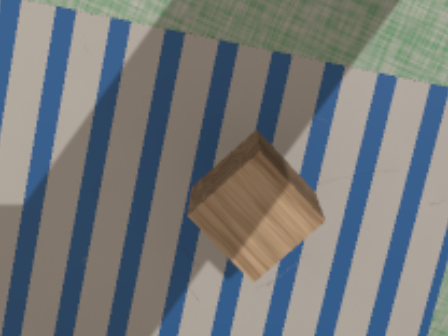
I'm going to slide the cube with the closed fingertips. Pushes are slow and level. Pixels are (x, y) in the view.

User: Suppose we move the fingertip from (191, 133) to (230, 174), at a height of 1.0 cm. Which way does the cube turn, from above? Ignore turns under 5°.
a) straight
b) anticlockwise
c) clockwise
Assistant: a
